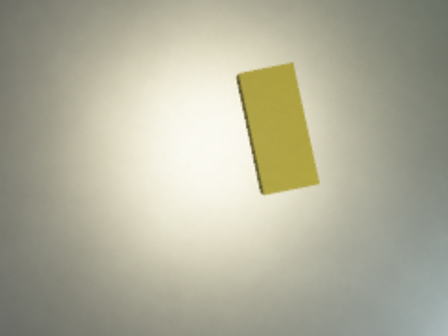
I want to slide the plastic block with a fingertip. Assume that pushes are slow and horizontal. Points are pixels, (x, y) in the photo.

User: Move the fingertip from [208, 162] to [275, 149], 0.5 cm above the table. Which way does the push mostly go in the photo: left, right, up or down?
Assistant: right

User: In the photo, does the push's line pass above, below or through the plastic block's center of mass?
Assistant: Below it

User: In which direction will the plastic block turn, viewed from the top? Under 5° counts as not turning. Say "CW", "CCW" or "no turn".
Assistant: CCW
